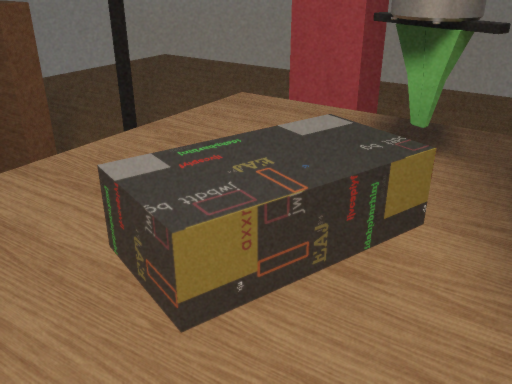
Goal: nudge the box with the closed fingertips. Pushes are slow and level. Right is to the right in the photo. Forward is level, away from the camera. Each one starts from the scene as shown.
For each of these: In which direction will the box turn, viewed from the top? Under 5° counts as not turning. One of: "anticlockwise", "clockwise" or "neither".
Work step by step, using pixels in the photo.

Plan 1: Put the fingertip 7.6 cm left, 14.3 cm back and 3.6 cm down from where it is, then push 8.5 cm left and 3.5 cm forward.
Center of mass: [273, 197]
Path: [348, 275] to [193, 240]
Looking along the push, its line passes 4.3 cm left of the center of mass.
Pushing on the left turns it clockwise.
Answer: clockwise

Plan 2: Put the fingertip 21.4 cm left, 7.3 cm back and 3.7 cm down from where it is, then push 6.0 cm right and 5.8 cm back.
Center of mass: [273, 197]
Path: [119, 214] to [200, 263]
Looking along the push, its line passes 6.4 cm right of the center of mass.
Pushing on the right turns it counterclockwise.
Answer: anticlockwise

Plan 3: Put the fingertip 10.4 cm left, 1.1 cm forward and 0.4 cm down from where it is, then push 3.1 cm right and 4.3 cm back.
Center of mass: [273, 197]
Path: [281, 126] to [328, 145]
Looking along the push, its line passes 6.1 cm left of the center of mass.
Pushing on the left turns it clockwise.
Answer: clockwise

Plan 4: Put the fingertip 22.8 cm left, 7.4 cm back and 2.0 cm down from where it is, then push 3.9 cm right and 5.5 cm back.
Center of mass: [273, 197]
Path: [93, 190] to [134, 233]
Looking along the push, its line passes 8.9 cm right of the center of mass.
Pushing on the right turns it counterclockwise.
Answer: anticlockwise

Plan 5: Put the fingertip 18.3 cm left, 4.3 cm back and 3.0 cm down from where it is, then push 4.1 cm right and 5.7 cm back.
Center of mass: [273, 197]
Path: [172, 185] to [225, 225]
Looking along the push, its line passes 3.5 cm right of the center of mass.
Pushing on the right turns it counterclockwise.
Answer: anticlockwise

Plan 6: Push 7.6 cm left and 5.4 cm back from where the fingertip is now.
Center of mass: [273, 197]
Path: [419, 125] to [329, 150]
Looking along the push, its line passes 0.1 cm right of the center of mass.
That leaves almost no lever to turn it.
Answer: neither

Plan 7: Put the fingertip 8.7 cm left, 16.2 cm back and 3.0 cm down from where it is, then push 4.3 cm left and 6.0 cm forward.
Center of mass: [273, 197]
Path: [333, 286] to [246, 225]
Looking along the push, its line passes 2.5 cm left of the center of mass.
Pushing on the left turns it clockwise.
Answer: clockwise

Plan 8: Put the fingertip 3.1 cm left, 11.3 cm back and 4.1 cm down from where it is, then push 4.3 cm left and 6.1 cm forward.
Center of mass: [273, 197]
Path: [415, 250] to [327, 204]
Looking along the push, its line passes 4.9 cm right of the center of mass.
Pushing on the right turns it counterclockwise.
Answer: anticlockwise
